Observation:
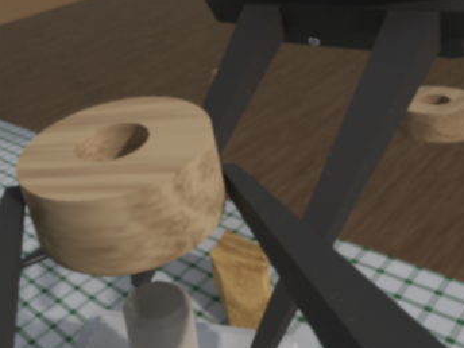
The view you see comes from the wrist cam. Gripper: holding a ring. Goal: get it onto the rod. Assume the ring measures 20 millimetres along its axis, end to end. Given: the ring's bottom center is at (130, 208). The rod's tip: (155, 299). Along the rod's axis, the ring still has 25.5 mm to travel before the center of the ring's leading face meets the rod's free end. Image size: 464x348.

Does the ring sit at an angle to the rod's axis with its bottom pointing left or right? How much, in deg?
Right, 5°
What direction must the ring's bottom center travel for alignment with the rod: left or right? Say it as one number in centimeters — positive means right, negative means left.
0.25
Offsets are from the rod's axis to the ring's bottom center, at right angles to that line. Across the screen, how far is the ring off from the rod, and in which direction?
2.5 mm to the left
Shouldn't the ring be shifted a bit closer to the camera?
Yes
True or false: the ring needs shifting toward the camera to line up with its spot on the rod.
True
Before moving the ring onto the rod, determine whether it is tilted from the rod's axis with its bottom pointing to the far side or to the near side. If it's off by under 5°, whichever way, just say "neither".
neither
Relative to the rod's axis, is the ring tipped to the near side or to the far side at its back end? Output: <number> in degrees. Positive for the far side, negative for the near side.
-3
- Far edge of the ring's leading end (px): (122, 162)
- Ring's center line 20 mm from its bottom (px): (112, 142)
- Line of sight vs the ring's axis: 56°
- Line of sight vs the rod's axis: 50°
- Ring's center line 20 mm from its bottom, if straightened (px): (118, 139)
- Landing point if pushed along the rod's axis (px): (144, 289)
